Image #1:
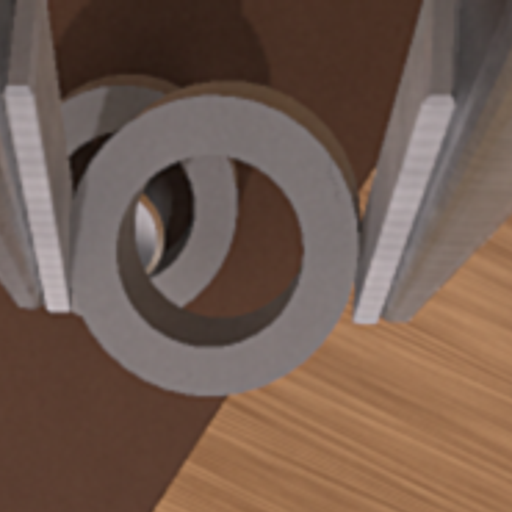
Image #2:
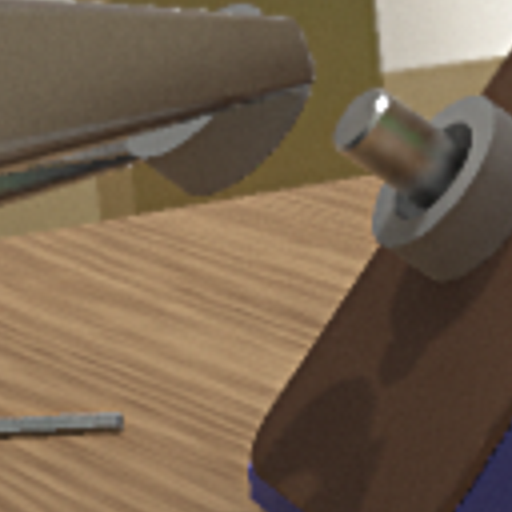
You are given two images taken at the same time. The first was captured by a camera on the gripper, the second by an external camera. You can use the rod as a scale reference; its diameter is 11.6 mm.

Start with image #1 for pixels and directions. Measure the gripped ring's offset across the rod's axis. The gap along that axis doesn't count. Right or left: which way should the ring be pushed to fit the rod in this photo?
It should be pushed to the left.
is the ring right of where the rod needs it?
yes
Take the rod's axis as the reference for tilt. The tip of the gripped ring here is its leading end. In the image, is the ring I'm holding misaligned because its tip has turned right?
Yes
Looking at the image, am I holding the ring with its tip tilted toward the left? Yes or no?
No
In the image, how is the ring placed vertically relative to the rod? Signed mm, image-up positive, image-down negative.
+3.7 mm
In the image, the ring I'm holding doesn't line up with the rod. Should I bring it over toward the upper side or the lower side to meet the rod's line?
lower
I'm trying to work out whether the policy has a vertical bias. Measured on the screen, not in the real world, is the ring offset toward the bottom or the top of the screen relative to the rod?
Top
